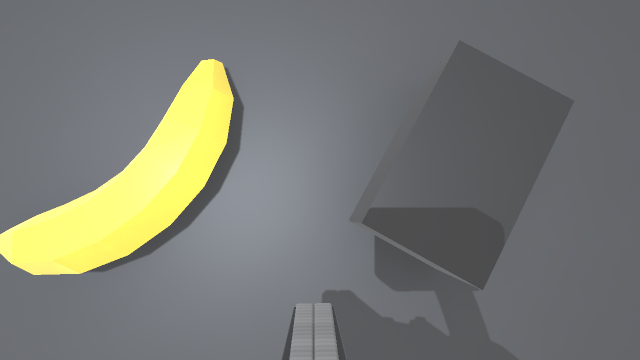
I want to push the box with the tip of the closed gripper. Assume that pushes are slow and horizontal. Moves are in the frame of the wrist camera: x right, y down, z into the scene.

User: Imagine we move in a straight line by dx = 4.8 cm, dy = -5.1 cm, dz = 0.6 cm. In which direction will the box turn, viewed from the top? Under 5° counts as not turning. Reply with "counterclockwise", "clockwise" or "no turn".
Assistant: no turn

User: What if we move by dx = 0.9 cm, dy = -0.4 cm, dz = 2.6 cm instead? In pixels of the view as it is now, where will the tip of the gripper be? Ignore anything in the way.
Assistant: [335, 295]

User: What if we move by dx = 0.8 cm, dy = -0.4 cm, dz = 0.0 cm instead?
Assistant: [336, 320]

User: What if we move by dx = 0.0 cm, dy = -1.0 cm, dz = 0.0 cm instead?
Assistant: [314, 303]

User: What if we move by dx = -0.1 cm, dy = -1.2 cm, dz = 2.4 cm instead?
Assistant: [311, 278]

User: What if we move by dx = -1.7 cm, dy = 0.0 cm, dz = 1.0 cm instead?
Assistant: [270, 319]

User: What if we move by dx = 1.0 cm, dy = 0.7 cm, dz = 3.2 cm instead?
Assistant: [337, 314]
